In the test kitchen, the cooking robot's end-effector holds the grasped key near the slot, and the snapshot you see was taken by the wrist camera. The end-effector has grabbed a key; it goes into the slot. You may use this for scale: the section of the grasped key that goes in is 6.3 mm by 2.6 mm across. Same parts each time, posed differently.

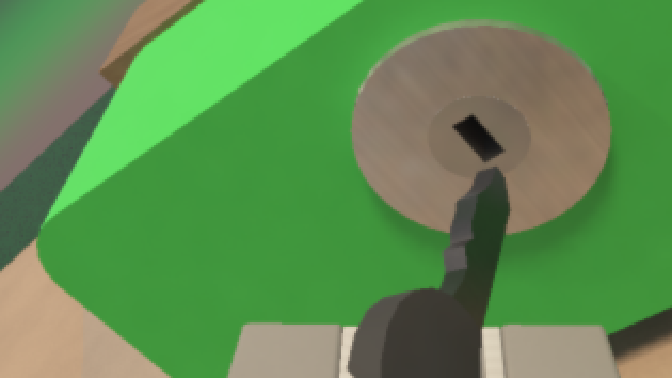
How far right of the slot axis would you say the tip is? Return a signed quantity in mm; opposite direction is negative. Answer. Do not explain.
1.4
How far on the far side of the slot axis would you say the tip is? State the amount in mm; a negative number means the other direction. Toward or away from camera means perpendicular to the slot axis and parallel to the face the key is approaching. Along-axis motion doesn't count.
-1.1
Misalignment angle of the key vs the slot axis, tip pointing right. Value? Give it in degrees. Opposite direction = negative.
11
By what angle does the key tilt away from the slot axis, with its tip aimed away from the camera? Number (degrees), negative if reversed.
-5
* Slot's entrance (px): (478, 138)
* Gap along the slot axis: 8.6 mm

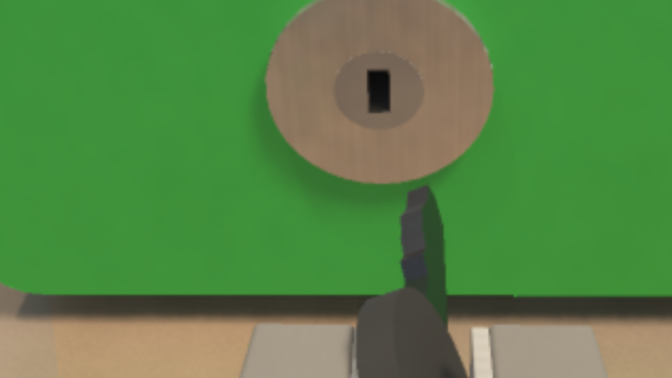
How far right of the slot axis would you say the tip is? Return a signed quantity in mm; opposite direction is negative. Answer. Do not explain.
5.5
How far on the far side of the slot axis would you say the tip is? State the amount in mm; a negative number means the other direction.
-0.2
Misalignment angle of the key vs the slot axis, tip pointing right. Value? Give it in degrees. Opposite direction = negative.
0
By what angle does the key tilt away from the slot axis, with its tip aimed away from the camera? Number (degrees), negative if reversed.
0
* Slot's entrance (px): (378, 91)
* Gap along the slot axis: 23.2 mm

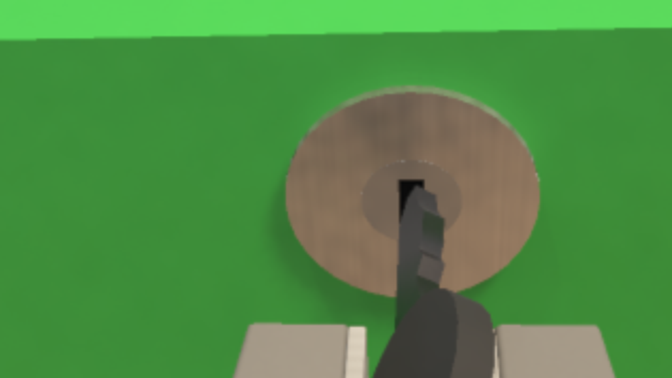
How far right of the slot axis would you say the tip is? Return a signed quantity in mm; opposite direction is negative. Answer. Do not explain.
1.3
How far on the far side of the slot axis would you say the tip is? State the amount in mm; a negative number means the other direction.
-4.1
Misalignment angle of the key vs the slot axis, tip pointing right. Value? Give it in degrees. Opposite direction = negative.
1
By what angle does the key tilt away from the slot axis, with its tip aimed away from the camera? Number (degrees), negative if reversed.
0
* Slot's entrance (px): (411, 201)
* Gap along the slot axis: 4.4 mm
